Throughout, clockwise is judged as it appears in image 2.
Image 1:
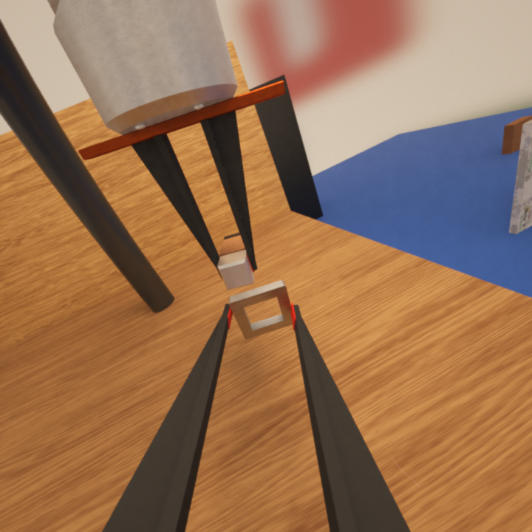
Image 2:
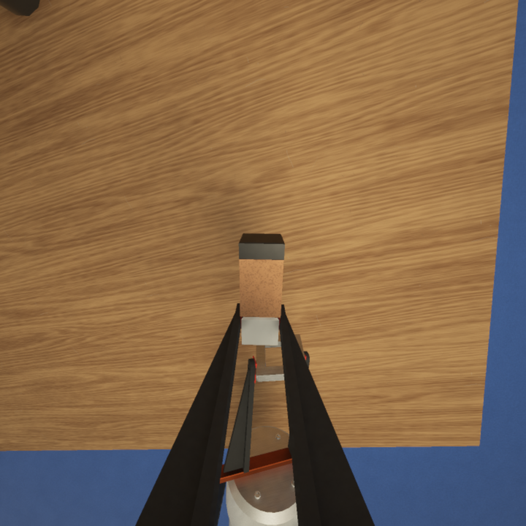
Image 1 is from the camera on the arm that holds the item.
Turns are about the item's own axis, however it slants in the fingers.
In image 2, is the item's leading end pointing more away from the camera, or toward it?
Toward
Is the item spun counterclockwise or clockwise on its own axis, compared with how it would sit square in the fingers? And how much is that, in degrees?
15° clockwise
